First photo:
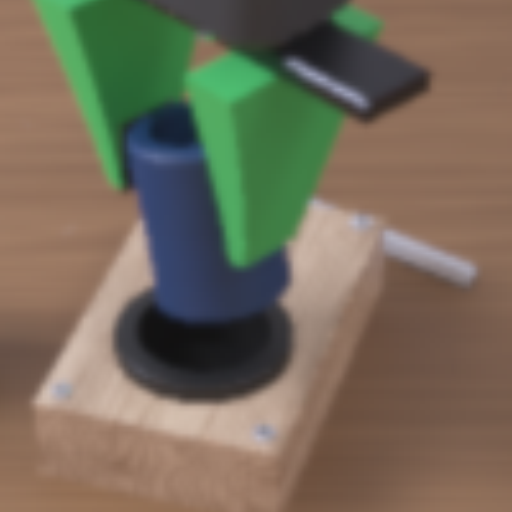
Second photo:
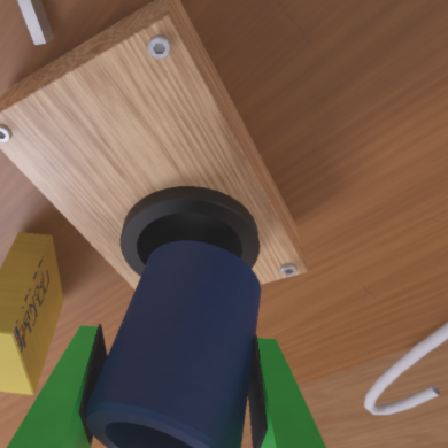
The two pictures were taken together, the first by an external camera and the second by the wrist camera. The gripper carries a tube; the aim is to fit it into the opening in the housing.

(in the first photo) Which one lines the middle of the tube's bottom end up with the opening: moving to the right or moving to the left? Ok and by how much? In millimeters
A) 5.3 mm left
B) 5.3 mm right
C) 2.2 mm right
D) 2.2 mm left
A

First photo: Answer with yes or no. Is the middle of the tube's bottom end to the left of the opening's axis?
No

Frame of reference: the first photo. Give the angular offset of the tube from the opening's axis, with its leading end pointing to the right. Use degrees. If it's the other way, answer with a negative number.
9

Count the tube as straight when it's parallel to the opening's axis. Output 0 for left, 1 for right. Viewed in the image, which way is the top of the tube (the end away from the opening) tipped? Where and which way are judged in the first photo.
0

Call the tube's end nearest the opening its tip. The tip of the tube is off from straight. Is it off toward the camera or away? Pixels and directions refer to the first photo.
toward

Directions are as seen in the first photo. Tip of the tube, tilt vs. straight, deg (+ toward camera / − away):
9°

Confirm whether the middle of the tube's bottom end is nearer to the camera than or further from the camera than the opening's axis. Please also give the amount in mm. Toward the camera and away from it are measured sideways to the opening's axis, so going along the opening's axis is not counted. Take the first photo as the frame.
0.8 mm nearer
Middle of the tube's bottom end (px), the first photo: (223, 285)
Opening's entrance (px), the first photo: (203, 329)
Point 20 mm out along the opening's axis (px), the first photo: (203, 268)
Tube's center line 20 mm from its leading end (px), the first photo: (212, 217)
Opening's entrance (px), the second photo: (188, 250)
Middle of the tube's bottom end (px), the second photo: (201, 281)
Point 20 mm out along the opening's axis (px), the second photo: (186, 301)
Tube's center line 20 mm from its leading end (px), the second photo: (185, 341)
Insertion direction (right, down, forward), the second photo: [0.09, -0.62, 0.78]
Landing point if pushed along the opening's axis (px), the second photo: (201, 244)
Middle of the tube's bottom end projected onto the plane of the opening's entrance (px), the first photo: (223, 331)

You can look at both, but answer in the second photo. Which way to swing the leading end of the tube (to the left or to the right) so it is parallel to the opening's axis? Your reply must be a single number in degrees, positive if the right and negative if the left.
-12
